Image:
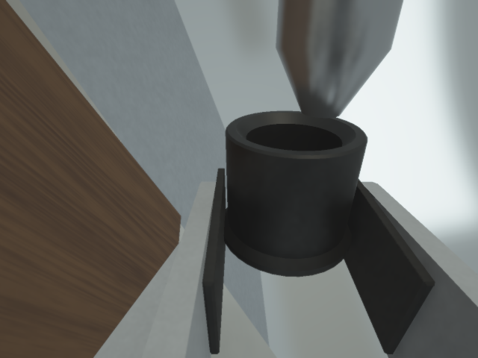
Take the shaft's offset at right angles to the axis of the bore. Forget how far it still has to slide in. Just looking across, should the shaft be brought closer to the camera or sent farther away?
farther away

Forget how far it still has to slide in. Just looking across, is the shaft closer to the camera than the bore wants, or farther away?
closer

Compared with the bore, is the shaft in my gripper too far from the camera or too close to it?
It's too close to the camera.

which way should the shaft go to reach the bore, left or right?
left
